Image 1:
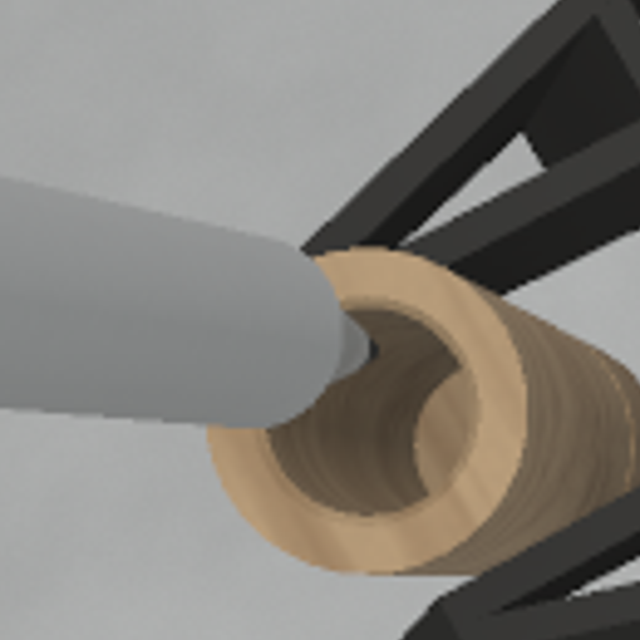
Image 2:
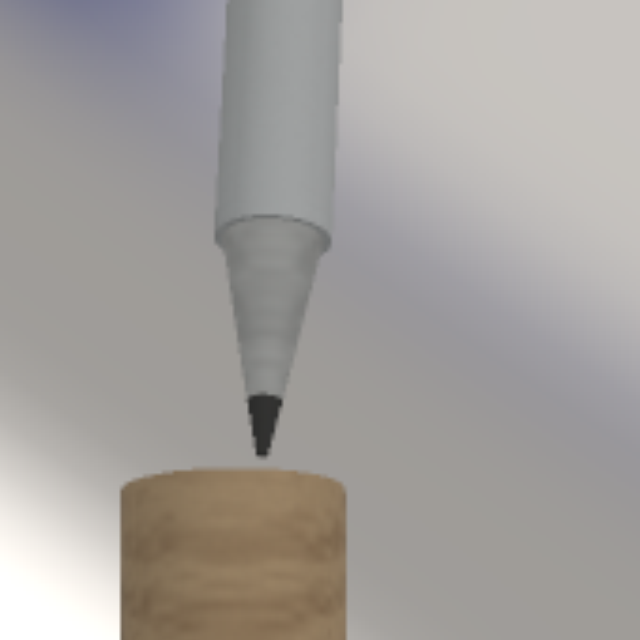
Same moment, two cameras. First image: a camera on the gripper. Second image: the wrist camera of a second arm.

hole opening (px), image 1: [365, 411]
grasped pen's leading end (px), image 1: [371, 351]
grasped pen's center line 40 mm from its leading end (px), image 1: [29, 298]
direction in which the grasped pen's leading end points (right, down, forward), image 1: [0.20, 0.00, 0.98]
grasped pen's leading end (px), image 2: [262, 455]
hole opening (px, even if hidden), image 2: [233, 490]
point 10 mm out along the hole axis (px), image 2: [232, 354]
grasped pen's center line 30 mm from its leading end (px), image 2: [281, 69]
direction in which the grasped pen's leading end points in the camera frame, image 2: [-0.05, 0.98, -0.20]
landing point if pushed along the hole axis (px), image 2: [262, 484]
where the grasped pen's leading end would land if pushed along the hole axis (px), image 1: [380, 354]
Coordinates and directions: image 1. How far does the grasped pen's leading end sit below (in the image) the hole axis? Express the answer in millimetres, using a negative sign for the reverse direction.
-3
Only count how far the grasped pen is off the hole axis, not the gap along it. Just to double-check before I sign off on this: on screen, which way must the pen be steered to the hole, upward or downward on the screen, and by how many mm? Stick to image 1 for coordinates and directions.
Downward, 3 mm
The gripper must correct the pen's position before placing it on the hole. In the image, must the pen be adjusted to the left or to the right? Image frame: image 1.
To the left
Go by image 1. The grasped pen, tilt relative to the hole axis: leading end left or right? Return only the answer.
right
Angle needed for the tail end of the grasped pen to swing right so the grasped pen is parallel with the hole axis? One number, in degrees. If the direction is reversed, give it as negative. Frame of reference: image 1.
7.9
